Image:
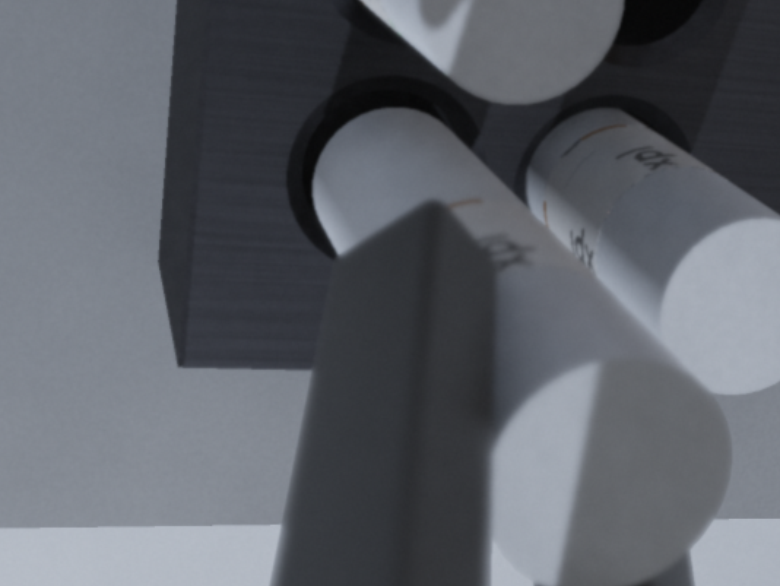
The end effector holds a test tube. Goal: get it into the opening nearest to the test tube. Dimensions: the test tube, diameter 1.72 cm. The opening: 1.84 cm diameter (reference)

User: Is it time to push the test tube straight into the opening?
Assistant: Yes. It's lined up and straight, so slide it straight in.
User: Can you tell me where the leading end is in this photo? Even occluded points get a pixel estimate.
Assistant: (390, 183)
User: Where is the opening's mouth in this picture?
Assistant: (388, 176)
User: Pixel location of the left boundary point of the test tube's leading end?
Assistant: (319, 189)
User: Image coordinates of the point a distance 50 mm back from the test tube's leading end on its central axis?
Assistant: (525, 364)
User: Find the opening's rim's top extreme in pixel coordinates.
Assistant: (386, 93)
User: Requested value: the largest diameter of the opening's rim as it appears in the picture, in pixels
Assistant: 168 px
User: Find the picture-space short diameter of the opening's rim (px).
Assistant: 158 px
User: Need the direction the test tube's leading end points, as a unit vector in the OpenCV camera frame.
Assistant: [-0.29, -0.34, 0.90]
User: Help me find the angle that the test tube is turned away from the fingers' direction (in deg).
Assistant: 21°
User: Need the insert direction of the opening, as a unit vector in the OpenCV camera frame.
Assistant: [-0.28, -0.34, 0.90]
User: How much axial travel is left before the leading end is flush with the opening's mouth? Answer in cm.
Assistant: 0.15 cm
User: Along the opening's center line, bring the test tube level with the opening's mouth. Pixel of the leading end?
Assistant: (387, 179)
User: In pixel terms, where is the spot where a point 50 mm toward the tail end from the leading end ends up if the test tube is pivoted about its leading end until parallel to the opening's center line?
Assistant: (524, 363)
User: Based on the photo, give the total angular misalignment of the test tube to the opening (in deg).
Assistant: 0°
